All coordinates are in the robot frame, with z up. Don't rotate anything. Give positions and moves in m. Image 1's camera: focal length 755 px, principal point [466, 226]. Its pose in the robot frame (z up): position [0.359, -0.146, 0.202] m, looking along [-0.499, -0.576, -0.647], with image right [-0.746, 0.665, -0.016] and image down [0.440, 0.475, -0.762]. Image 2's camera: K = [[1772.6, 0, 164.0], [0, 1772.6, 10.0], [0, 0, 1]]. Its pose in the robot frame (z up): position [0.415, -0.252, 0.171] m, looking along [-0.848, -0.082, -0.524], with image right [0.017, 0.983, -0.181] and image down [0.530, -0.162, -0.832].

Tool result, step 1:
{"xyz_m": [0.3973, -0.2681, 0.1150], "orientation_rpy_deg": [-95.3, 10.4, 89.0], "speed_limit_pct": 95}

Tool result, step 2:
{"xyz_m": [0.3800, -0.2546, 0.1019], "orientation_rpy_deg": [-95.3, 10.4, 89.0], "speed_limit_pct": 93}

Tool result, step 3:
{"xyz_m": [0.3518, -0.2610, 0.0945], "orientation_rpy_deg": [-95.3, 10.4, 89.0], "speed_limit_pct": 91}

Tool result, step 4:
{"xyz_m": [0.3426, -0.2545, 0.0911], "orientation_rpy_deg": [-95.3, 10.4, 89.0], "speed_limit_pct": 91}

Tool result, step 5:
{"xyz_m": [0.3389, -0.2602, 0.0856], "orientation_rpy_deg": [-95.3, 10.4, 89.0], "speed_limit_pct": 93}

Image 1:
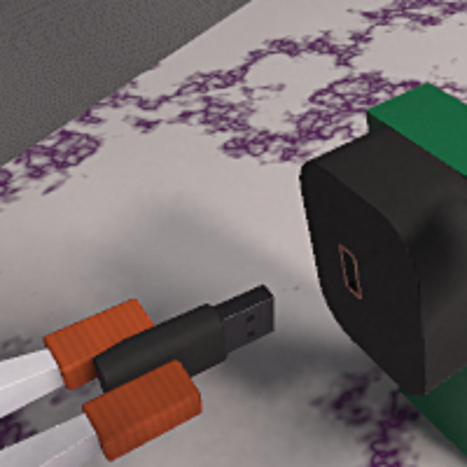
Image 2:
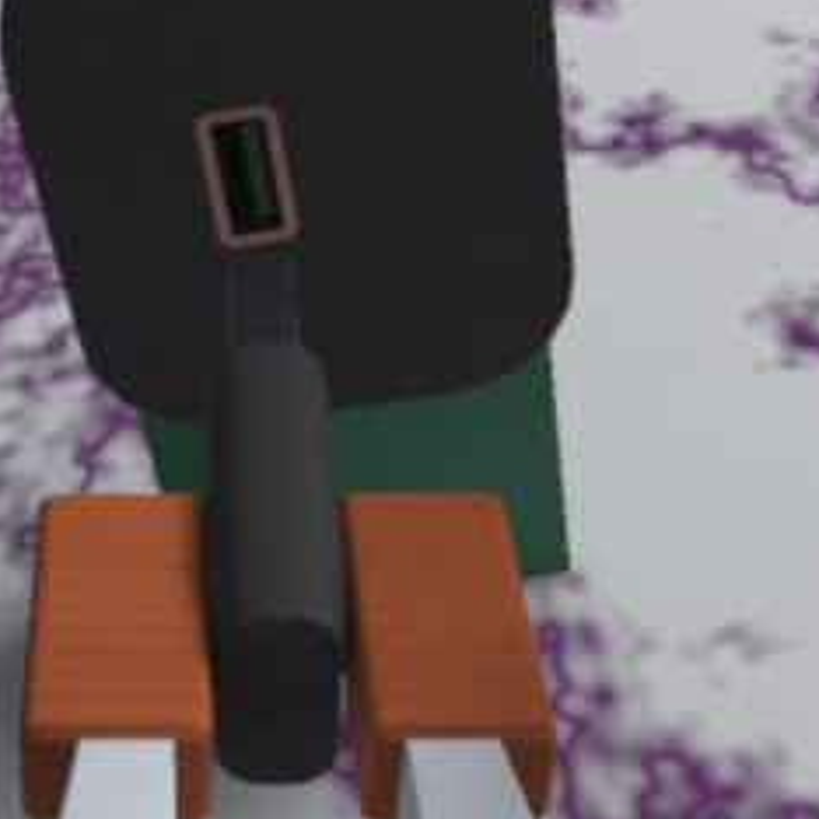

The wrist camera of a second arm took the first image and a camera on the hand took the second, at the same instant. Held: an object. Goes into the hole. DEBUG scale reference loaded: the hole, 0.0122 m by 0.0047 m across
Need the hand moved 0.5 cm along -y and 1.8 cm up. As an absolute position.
[0.3389, -0.2652, 0.1036]

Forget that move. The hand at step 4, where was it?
[0.3426, -0.2545, 0.0911]
